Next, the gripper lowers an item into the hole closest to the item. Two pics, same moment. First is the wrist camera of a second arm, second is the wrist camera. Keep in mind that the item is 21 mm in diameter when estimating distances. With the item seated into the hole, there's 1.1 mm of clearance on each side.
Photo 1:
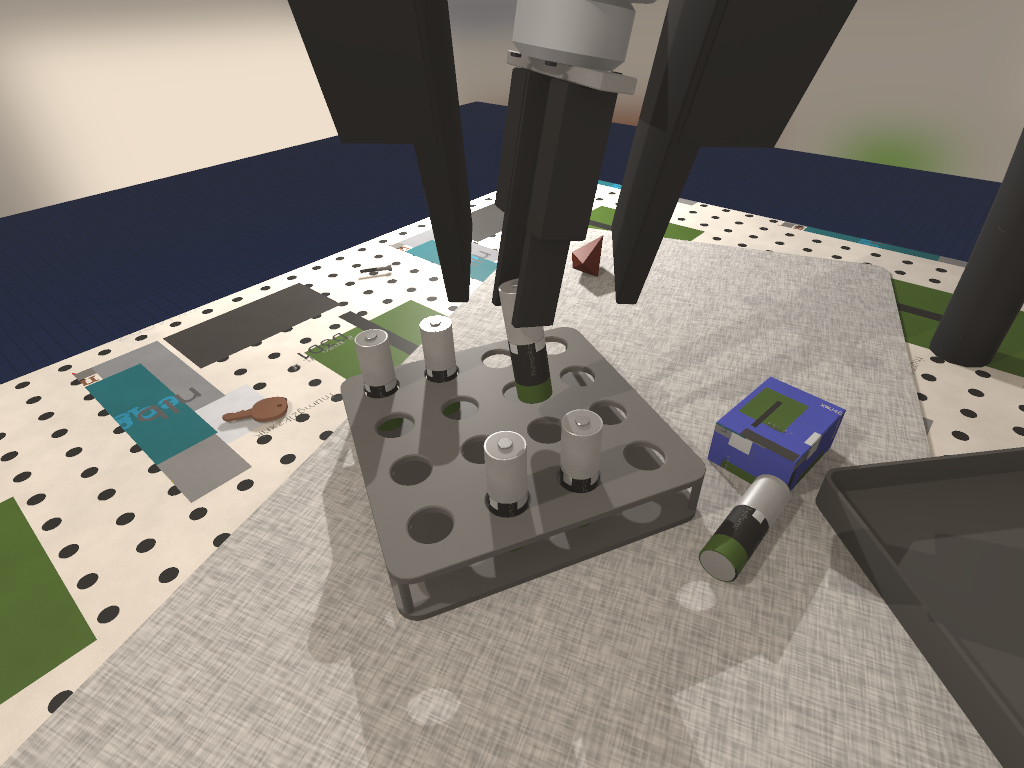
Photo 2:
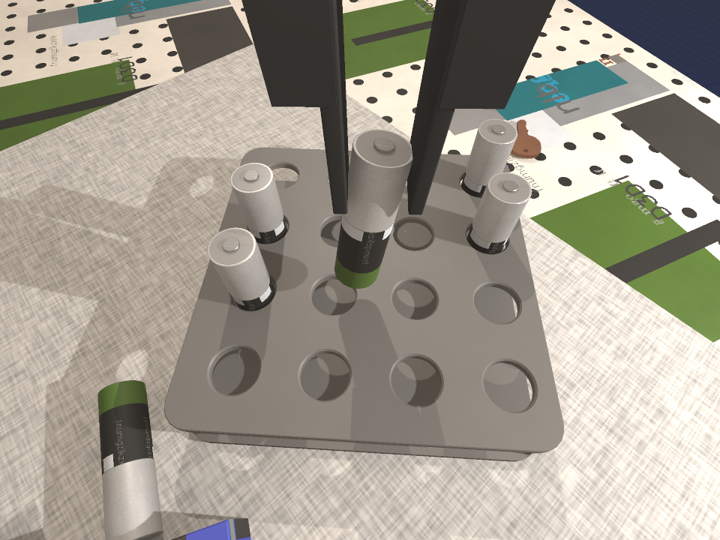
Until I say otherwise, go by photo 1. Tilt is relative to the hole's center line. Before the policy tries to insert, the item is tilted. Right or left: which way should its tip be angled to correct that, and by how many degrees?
Left, 7.5 degrees

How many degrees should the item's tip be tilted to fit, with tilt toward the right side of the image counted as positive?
-7.5°

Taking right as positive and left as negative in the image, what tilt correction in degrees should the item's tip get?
-7.5°

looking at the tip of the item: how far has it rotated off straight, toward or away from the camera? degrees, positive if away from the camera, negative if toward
-5.3°

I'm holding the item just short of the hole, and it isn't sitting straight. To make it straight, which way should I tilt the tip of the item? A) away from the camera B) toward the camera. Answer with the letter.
A

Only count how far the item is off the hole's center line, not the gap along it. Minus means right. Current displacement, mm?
7.3 mm

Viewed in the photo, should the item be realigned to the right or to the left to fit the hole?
Right

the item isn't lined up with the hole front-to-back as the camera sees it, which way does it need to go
forward, toward the camera

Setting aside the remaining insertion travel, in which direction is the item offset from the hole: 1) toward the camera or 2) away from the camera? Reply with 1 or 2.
2
